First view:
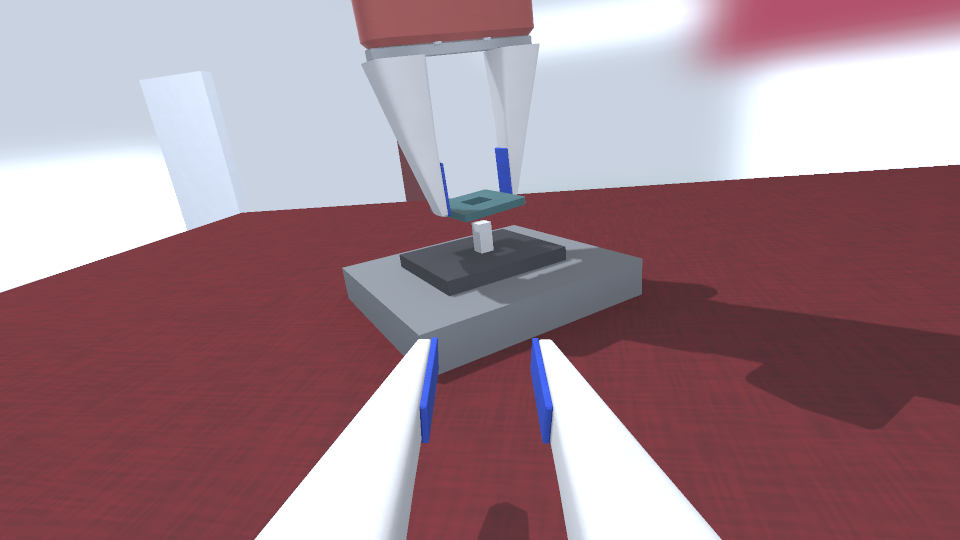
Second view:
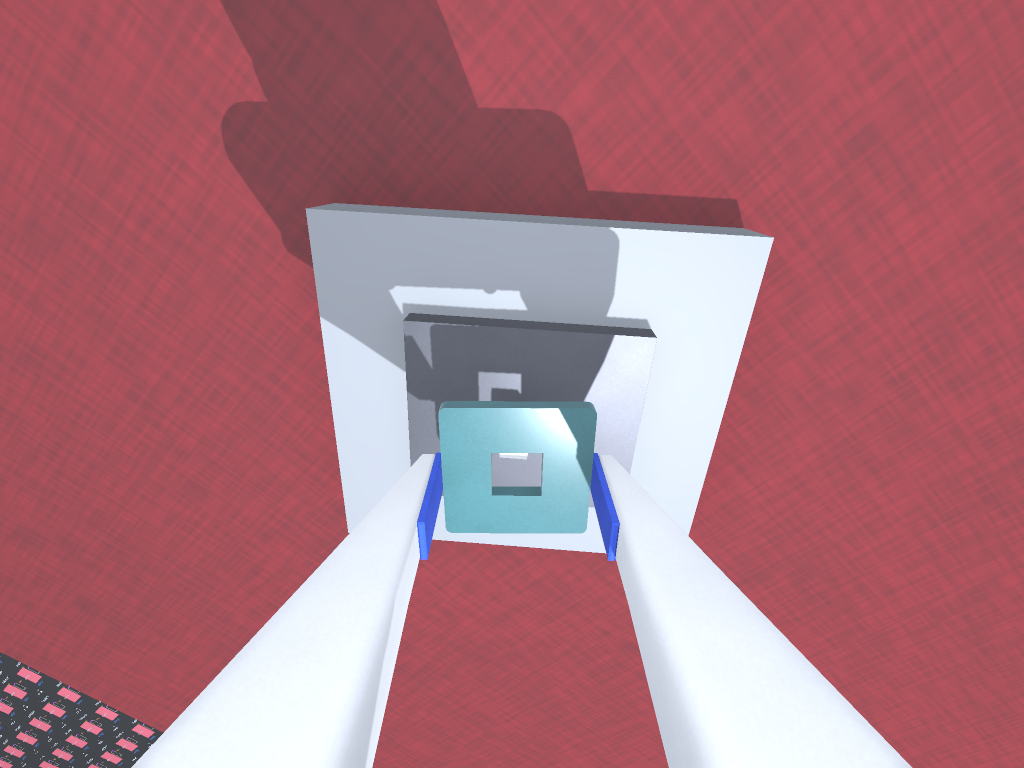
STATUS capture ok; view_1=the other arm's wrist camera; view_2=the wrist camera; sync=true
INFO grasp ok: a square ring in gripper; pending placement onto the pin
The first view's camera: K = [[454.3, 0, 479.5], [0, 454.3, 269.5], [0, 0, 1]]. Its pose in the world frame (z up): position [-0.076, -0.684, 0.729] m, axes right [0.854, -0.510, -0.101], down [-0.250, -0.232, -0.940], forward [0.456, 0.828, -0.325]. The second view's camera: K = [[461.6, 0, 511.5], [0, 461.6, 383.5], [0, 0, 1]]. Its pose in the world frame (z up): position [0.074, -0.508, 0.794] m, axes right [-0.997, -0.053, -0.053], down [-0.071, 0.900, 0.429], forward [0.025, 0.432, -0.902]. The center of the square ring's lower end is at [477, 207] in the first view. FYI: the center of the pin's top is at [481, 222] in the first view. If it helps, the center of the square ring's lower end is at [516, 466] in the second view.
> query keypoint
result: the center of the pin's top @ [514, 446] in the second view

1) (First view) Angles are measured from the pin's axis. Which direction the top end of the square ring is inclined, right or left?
It is inclined to the left.
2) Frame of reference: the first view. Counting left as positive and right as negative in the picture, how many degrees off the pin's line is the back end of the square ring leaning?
1.8°
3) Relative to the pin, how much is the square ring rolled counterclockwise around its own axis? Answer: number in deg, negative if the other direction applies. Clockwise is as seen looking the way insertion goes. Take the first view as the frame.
2.7
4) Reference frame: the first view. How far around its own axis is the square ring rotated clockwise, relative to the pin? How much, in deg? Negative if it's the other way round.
-2.7
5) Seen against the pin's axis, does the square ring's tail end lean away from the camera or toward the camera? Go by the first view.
toward
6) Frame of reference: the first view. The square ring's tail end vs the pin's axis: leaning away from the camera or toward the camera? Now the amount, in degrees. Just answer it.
toward, 2.9°
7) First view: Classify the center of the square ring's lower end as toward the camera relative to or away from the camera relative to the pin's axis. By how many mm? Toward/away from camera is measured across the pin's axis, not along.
toward, 0.1 mm
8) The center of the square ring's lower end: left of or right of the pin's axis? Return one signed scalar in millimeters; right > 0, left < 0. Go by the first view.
-1.7
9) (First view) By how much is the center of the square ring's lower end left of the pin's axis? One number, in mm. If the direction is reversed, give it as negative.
1.7
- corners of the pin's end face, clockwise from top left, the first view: [471, 222], [483, 219], [490, 221], [478, 224]
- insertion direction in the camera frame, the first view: [0.10, 0.94, 0.33]
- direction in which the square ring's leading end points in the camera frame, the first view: [0.13, 0.92, 0.37]
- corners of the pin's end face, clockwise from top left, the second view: [500, 433], [528, 435], [527, 459], [499, 457]
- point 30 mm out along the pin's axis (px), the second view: [508, 503]
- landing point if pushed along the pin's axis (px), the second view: [518, 448]
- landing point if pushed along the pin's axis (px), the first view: [478, 222]
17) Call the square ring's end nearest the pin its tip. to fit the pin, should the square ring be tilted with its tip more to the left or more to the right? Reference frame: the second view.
right
